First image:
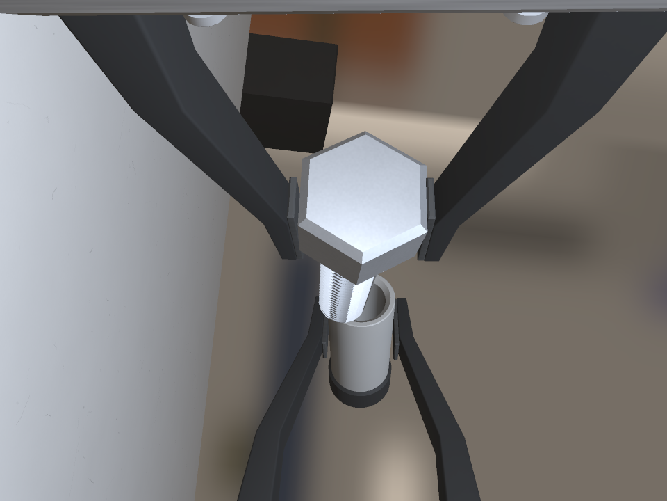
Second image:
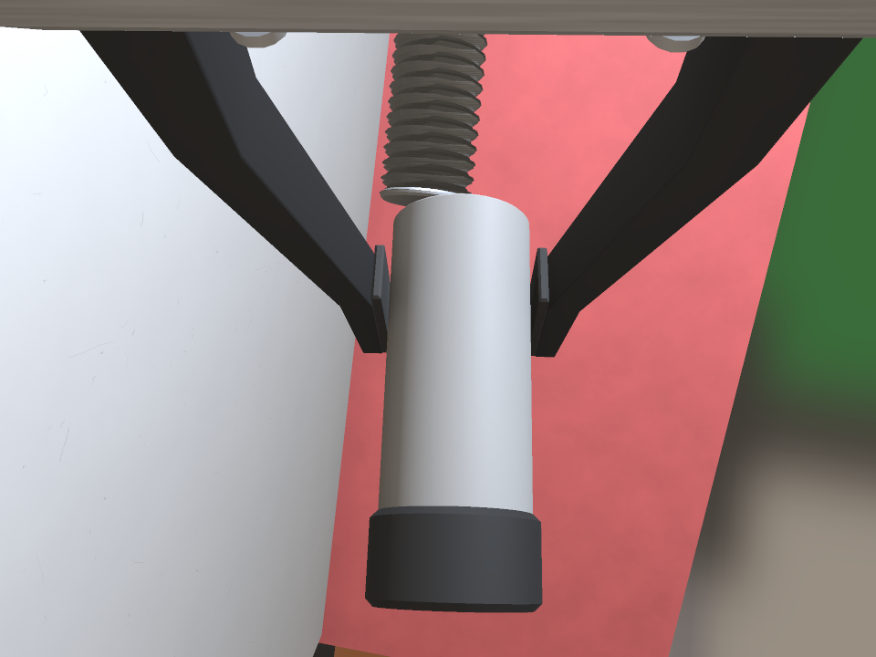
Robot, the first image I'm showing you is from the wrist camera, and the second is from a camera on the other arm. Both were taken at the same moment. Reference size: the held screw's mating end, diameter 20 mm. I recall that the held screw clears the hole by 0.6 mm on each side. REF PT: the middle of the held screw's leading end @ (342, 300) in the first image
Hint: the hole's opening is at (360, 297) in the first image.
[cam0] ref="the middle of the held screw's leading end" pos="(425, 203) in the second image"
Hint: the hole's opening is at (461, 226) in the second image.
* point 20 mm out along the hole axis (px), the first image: (361, 268)
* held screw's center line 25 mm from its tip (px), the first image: (345, 283)
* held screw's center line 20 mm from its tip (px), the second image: (434, 108)
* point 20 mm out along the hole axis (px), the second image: (462, 145)
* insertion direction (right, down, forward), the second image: [-0.03, 0.95, -0.32]
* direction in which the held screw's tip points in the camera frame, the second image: [-0.10, 1.00, 0.02]
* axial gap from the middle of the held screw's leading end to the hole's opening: 0.33 cm
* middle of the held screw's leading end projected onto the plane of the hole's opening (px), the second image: (424, 216)
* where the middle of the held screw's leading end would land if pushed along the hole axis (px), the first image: (342, 304)
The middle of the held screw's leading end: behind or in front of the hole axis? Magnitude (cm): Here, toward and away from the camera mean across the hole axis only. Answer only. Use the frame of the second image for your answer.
0.38 cm in front
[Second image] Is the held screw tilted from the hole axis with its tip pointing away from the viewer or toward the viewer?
away
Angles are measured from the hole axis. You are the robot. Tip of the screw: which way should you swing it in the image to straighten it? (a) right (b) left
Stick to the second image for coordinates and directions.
a
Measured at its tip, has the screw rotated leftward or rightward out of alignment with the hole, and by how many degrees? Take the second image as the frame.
Leftward, 4°
